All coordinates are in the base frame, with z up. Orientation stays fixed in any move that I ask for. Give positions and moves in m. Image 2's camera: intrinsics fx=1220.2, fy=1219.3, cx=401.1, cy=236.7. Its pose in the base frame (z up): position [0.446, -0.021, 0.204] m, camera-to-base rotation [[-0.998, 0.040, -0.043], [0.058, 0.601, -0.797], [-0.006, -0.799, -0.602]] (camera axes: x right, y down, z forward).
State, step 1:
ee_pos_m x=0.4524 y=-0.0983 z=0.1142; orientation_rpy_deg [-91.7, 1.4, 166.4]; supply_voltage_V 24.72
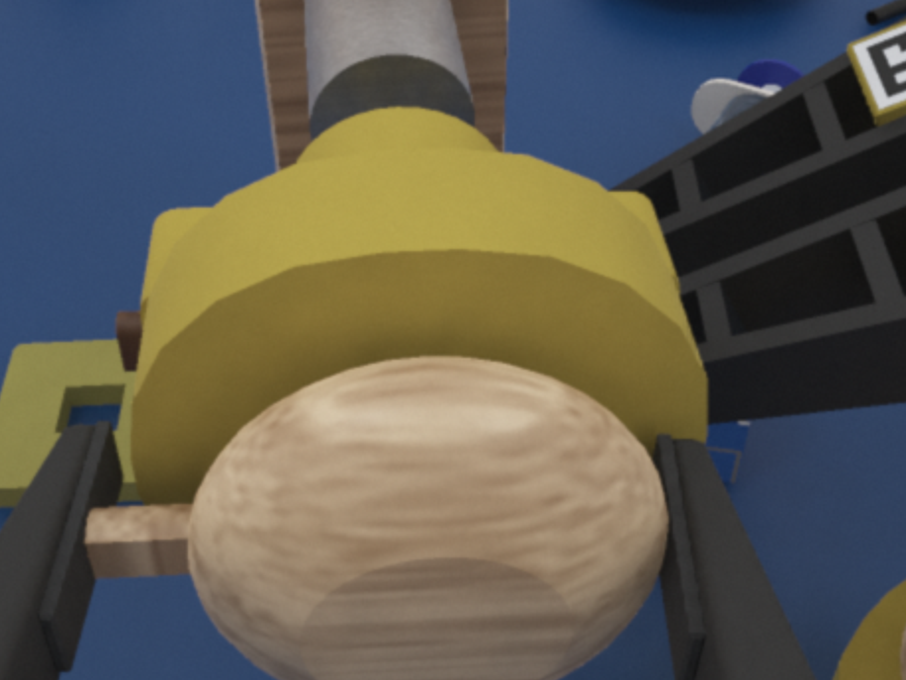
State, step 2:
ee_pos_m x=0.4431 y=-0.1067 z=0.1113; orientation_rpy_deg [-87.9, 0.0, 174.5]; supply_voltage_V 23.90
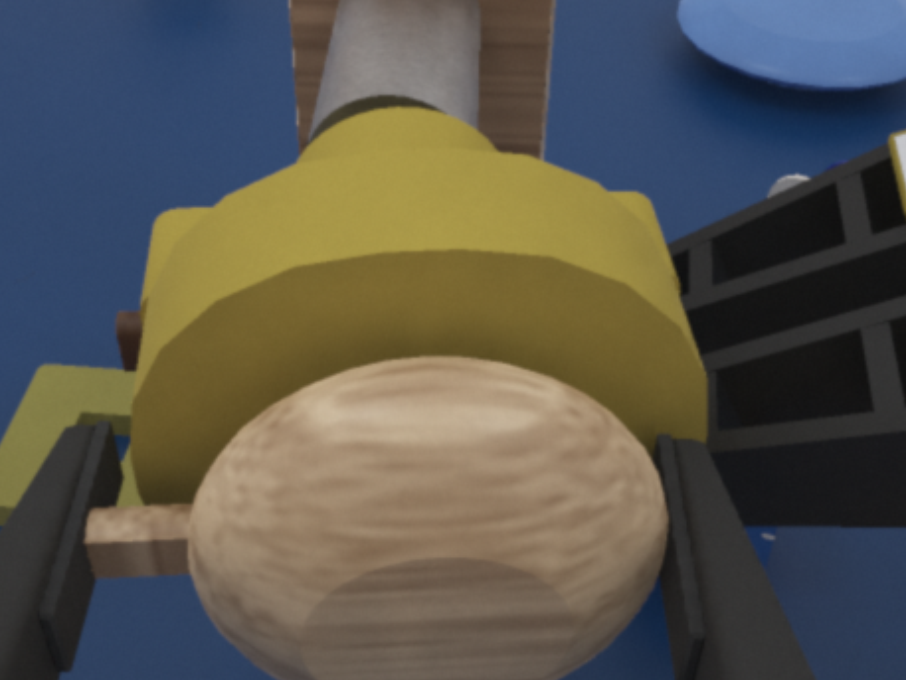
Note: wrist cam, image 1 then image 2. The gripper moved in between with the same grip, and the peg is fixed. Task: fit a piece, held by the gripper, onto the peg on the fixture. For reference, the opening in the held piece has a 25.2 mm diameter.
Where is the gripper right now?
x=0.4431 y=-0.1067 z=0.1113

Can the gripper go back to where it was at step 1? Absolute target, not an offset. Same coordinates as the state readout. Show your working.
Now at x=0.4431 y=-0.1067 z=0.1113
Move by x=0.0093 y=0.0084 z=0.0029
x: 0.4431 + 0.0093 = 0.4524
y: -0.1067 + 0.0084 = -0.0983
z: 0.1113 + 0.0029 = 0.1142
Answer: x=0.4524 y=-0.0983 z=0.1142

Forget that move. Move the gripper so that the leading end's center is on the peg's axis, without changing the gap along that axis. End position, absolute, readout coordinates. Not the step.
x=0.4447 y=-0.1069 z=0.1102
